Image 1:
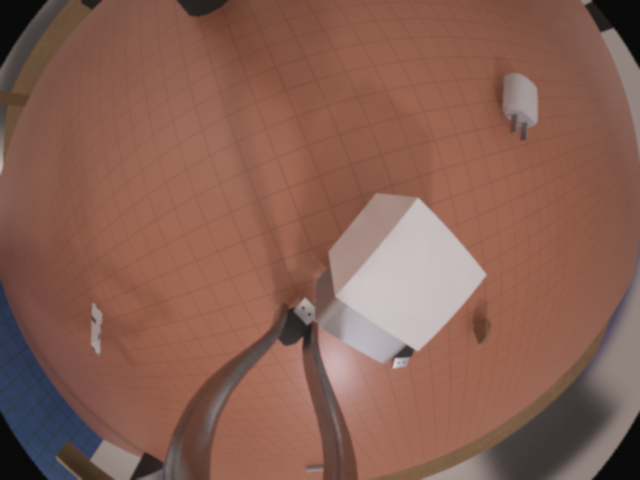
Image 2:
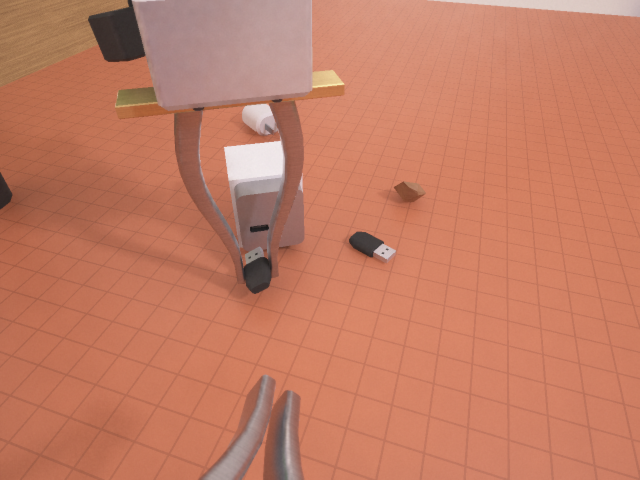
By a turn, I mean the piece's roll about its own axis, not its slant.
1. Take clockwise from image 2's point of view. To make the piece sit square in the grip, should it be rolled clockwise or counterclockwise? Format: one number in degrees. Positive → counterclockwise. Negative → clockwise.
-26
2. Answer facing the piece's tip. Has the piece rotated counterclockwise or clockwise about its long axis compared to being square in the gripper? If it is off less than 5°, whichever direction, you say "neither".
Clockwise
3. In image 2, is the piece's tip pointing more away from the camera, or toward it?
Away
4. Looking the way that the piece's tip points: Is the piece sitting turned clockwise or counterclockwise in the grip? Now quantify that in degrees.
Counterclockwise, 26°
